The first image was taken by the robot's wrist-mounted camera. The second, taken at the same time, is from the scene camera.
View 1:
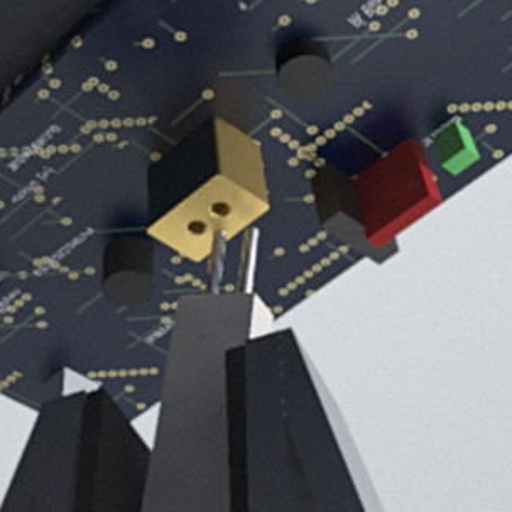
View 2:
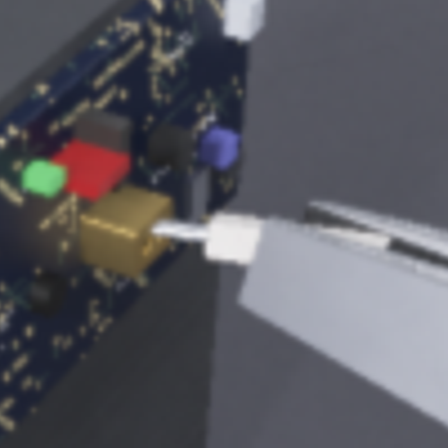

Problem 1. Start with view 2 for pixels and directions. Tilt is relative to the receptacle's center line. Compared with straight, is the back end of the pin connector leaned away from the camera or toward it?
Away from the camera
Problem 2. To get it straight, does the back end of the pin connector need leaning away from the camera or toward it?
Toward the camera
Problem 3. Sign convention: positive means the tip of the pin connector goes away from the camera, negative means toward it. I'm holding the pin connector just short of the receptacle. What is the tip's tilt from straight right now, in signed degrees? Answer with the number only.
-14.6
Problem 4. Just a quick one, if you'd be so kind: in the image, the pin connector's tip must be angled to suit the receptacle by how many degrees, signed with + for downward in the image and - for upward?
-10.2°
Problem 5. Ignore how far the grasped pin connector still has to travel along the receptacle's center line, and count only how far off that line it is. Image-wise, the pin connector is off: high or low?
High
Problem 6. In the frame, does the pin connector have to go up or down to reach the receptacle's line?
It has to go down in the frame.
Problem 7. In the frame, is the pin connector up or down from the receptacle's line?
It's up from the line in the frame.
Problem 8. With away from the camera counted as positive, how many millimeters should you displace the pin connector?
2 mm
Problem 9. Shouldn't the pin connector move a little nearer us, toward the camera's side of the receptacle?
No
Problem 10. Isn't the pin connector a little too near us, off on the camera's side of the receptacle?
Yes
